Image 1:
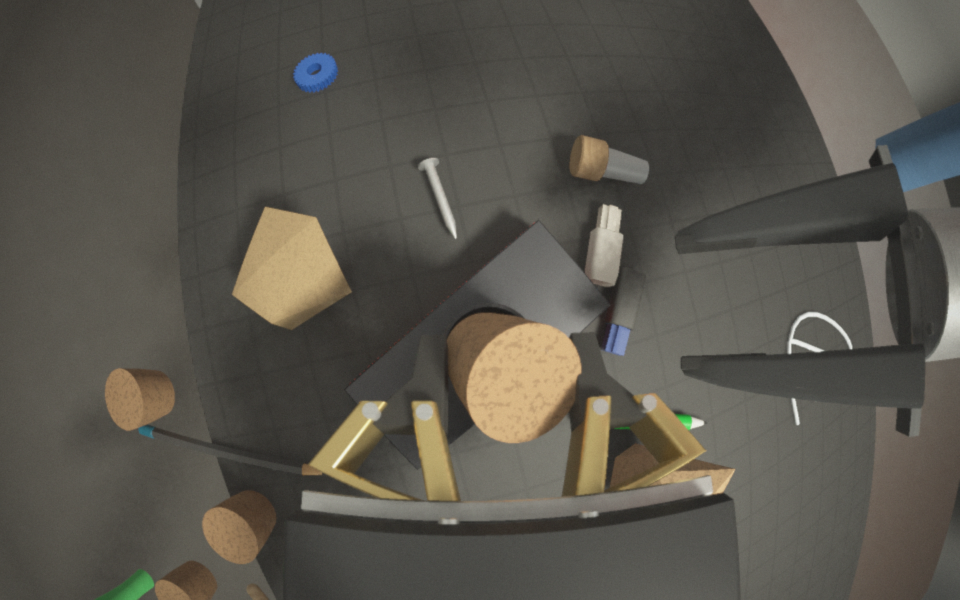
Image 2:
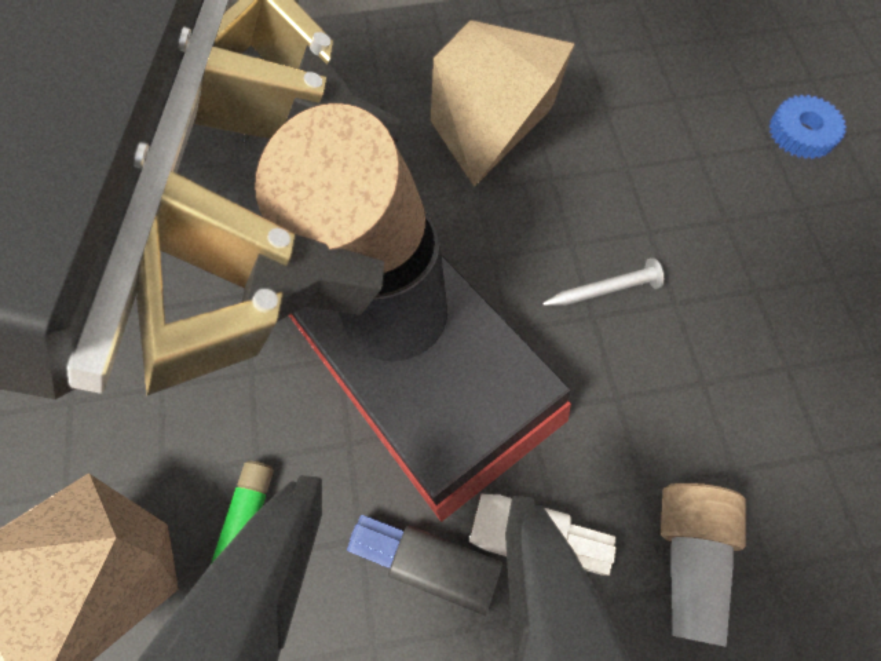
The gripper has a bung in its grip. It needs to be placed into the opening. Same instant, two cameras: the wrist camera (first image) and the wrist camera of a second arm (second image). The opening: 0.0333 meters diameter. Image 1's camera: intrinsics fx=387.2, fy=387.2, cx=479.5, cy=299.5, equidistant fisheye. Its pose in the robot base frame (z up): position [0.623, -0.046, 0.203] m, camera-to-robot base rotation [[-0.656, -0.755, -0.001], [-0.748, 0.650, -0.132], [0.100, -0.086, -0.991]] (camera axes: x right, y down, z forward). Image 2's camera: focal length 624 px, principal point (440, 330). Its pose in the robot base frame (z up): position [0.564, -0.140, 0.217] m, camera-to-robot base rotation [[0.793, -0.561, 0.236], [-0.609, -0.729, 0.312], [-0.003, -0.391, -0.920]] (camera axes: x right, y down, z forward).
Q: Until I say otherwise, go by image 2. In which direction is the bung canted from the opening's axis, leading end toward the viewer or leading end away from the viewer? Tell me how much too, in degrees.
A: Away, 15.6°
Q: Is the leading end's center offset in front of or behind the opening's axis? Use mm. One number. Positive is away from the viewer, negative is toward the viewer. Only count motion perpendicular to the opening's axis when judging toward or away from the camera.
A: 2
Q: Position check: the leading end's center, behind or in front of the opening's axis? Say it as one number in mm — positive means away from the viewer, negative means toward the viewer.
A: 2
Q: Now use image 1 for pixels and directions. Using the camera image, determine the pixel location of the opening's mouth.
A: (489, 351)
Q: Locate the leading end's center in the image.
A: (483, 352)
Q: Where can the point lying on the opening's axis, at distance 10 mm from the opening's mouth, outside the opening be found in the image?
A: (490, 355)
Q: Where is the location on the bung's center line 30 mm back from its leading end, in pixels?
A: (520, 380)
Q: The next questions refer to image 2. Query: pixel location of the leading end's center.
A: (375, 224)
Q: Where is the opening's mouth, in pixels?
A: (377, 245)
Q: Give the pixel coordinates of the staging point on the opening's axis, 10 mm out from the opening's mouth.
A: (371, 223)
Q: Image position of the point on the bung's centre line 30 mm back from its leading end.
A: (333, 183)
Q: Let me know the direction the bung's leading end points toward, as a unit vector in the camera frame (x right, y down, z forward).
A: [0.24, 0.15, 0.96]
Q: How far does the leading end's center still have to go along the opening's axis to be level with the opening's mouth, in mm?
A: 7 mm
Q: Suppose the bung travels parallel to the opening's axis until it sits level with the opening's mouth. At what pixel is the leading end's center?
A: (379, 238)
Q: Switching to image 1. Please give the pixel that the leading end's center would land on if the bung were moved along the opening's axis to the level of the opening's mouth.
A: (482, 350)
